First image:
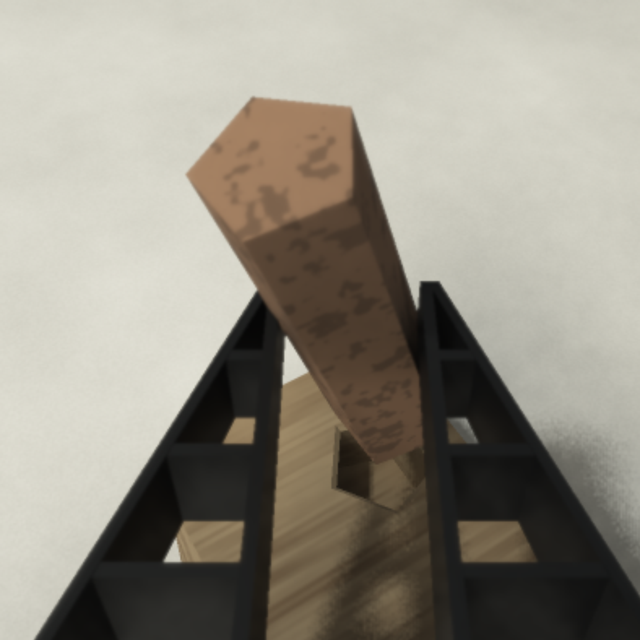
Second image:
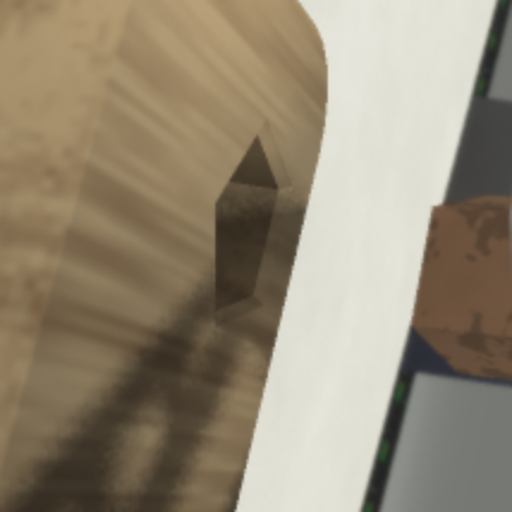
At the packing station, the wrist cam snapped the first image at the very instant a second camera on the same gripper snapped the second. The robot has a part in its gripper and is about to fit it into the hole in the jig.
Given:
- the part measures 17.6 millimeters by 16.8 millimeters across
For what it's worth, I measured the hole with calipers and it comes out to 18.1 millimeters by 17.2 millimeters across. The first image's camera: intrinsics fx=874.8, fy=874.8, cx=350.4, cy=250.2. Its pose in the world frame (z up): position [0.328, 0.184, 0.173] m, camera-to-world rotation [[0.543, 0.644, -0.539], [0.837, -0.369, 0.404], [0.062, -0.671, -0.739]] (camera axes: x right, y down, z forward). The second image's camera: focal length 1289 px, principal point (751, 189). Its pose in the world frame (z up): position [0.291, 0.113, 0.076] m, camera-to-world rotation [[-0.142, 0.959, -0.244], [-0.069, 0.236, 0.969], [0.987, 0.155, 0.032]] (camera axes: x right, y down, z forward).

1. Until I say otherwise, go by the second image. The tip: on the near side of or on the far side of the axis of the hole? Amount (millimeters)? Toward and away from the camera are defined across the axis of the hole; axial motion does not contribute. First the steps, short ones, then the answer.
The second image: tip at (460, 278), hole at (252, 227)
The first image: tip at (392, 409), hole at (381, 459)
Let g be the gap along the axis, d the offset away from the second image's camera, and s the offset downward in the second image
s ≈ 1.8 mm
In the second image it looks 19.1 mm out along the axis: 0.95 g + 0.32 d = 19.1
In the first image it looks 0.2 mm across the axis (right is positive): 0.61 d + 0.79 s = 0.2
Solving: g = 20.8 mm, d = -2.0 mm
So: 2.0 mm to the near side
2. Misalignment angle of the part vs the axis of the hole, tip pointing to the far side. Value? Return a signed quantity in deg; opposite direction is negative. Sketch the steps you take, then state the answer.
If it were straight, the part would be seen about 80° from end-on
It's seen about 61° from end-on
Its rear end leans 80 - 61 = 19° to the near side, so its tip points to the far side
So: +19
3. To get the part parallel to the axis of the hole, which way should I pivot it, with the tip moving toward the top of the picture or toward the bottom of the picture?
up
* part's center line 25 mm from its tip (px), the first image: (360, 341)
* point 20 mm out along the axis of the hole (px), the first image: (392, 398)
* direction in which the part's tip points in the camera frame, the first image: [0.21, 0.52, 0.83]
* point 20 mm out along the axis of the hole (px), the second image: (458, 259)
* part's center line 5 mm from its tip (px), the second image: (507, 283)
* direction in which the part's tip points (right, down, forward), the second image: [-0.96, -0.07, 0.28]
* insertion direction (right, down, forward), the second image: [-0.99, -0.15, -0.03]
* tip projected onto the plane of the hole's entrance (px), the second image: (242, 245)
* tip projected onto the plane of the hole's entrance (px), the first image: (380, 472)
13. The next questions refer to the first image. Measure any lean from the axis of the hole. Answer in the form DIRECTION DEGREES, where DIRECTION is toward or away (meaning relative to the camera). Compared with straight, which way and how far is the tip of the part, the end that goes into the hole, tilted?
away 13
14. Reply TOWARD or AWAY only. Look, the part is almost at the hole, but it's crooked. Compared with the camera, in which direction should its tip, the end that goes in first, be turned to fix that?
TOWARD
